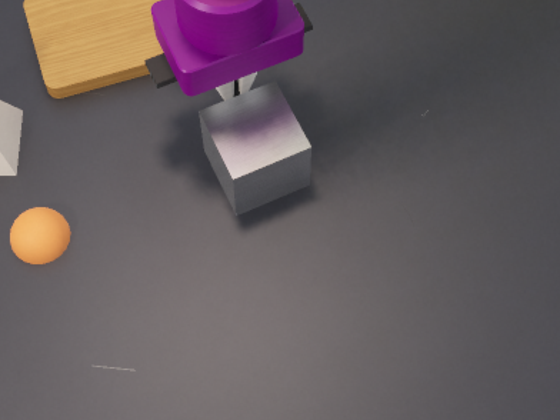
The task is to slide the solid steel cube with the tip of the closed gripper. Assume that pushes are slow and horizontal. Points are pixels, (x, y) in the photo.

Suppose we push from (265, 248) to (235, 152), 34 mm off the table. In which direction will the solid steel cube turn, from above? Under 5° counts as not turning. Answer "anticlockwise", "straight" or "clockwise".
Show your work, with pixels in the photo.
In the photo, it goes mostly up.
The center of mass is at (255, 149).
The push's line passes left of the center of mass.
Pushing up, left of the center of mass, turns it clockwise.
Answer: clockwise
